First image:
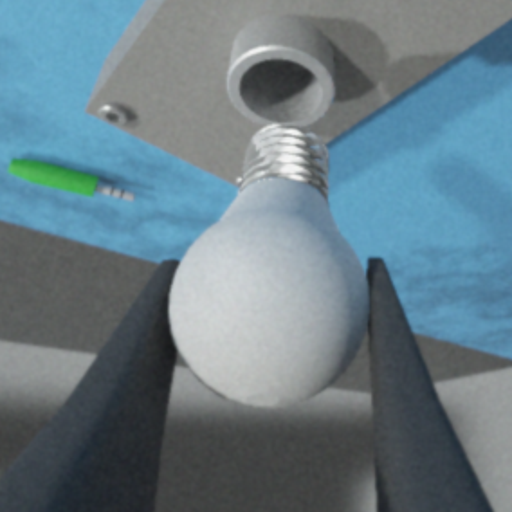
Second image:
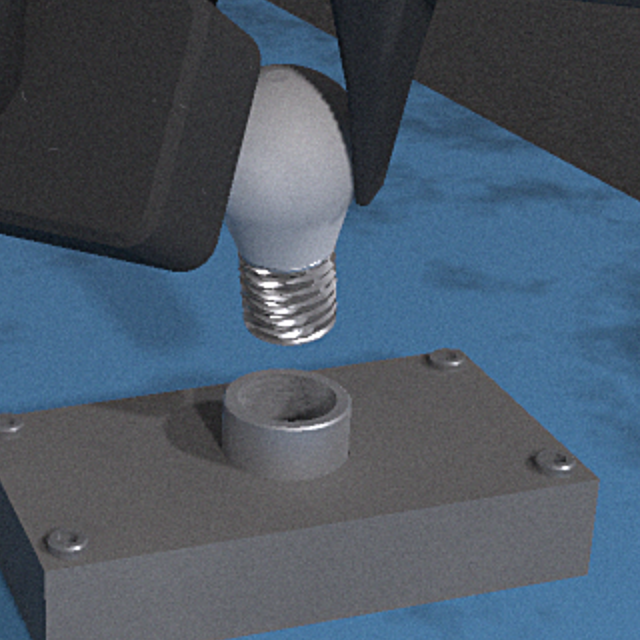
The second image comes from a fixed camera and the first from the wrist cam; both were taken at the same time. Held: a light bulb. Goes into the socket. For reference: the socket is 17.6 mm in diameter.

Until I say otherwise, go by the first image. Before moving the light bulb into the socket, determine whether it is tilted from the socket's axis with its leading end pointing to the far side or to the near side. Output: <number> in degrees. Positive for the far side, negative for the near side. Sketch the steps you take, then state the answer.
If it were straight, the light bulb would be seen about 50° from end-on
It's seen about 38° from end-on
Its tail end leans 50 - 38 = 12° to the near side, so its leading end points to the far side
=> +12
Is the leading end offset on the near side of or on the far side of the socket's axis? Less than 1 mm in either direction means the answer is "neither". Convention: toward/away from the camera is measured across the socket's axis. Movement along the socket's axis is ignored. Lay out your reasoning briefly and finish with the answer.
The first image: leading end at (288, 155), socket at (281, 93)
The second image: leading end at (289, 319), socket at (286, 397)
Let g be the gap along the axis, d the offset away from the first image's camera, and s the offset to the right in the first image
s ≈ 2.4 mm
In the first image it looks 12.0 mm out along the axis: 0.68 g + 0.73 d - 0.01 s = 12.0
In the second image it looks 13.9 mm out along the axis: 0.88 g + 0.42 d + 0.23 s = 13.9
Solving: g = 13.2 mm, d = 4.2 mm
=> Far side
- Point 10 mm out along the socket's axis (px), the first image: (278, 128)
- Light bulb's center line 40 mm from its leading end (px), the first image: (270, 330)
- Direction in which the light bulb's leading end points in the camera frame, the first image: [-0.01, -0.73, 0.69]
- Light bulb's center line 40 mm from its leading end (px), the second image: (280, 127)
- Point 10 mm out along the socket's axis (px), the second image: (289, 347)
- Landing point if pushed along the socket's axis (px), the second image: (287, 384)
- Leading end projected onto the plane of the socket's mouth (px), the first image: (291, 108)
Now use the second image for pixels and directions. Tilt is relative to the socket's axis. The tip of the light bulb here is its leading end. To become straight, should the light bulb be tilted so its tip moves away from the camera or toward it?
It should be tilted so its tip moves toward the camera.
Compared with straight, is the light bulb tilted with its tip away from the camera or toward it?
It's tilted with its tip away from the camera.
